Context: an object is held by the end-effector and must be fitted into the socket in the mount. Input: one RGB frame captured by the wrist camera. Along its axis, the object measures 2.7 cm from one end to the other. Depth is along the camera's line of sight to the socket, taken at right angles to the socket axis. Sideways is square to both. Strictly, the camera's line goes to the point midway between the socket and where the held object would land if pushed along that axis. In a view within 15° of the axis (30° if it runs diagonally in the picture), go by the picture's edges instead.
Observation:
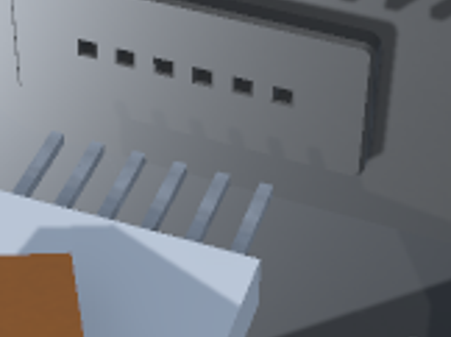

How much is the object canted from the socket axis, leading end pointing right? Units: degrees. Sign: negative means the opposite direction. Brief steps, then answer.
Leading end at (159, 162)
10 mm back along its center line: (110, 254)
If it were straight, that would be at (110, 254)
The difference has a component of 0.1 px right
At about 13.79 px/mm, that's 0.1 / 13.79 = 0.0 mm
Its tail end leans asin(0.0 / 10) = 0° that way
=> 0

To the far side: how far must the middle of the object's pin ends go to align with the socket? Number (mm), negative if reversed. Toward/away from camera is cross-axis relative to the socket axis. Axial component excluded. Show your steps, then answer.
Leading end at (159, 162), socket at (183, 72)
Gap along the axis ≈ 9.8 mm
Pushed straight in, it lands at (202, 84)
Its miss has a component of 1.2 px to the far side
Scale that way ≈ 8.47 px/mm
Offset = 1.2 / 8.47 = 0.1 mm
=> -0.1

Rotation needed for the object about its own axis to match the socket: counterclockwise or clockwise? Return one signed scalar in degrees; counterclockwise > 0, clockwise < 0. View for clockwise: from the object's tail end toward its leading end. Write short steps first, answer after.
Across its leading end, its midline runs from (52, 135) to (273, 190)
Matched to the socket, that would run from (52, 133) to (272, 191)
So it's rolled about 1° counterclockwise
=> -1

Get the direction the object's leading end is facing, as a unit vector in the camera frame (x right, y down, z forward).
[0.33, -0.53, 0.78]
